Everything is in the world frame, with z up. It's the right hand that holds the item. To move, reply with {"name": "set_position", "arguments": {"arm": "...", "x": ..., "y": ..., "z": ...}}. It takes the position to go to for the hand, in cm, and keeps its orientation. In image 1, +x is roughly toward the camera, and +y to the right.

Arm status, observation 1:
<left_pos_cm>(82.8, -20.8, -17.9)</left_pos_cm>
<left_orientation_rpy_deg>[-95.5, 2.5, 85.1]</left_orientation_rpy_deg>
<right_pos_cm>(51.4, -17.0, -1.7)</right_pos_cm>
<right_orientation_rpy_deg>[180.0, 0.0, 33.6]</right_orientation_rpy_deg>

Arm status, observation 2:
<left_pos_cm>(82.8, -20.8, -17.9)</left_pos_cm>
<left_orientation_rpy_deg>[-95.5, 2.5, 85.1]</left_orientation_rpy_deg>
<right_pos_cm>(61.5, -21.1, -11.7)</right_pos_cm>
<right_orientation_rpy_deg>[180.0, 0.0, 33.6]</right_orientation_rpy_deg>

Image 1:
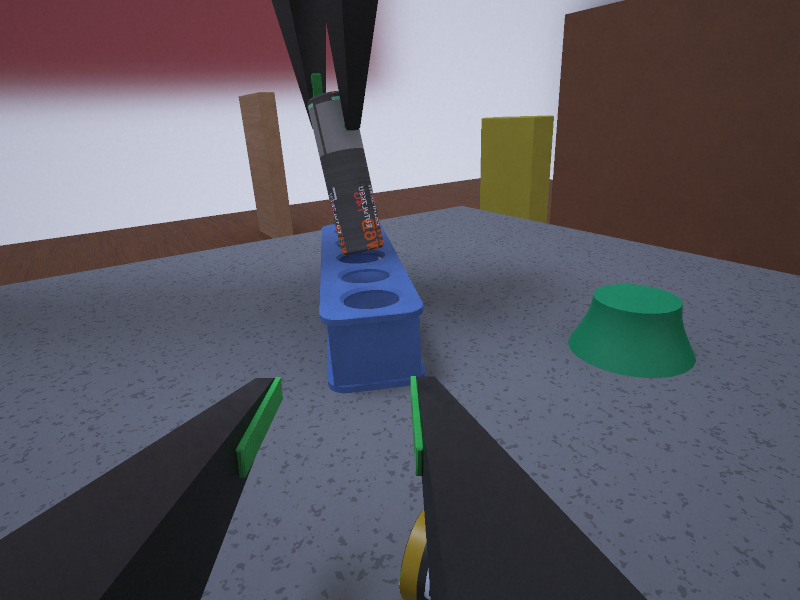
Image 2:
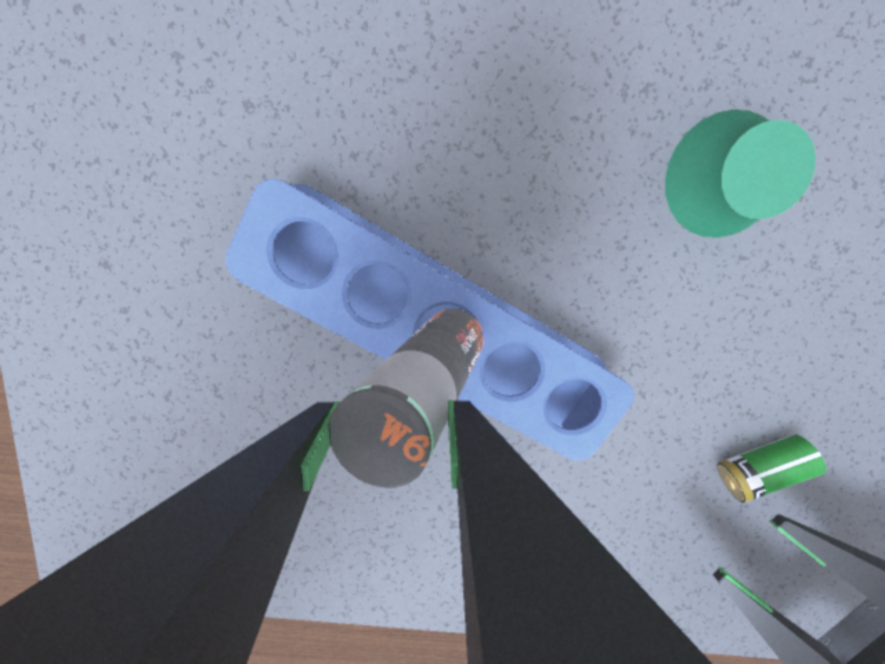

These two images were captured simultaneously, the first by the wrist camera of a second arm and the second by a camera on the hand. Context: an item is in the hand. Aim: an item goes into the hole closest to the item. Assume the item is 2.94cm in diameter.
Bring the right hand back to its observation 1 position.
{"name": "set_position", "arguments": {"arm": "right", "x": 51.4, "y": -17.0, "z": -1.7}}
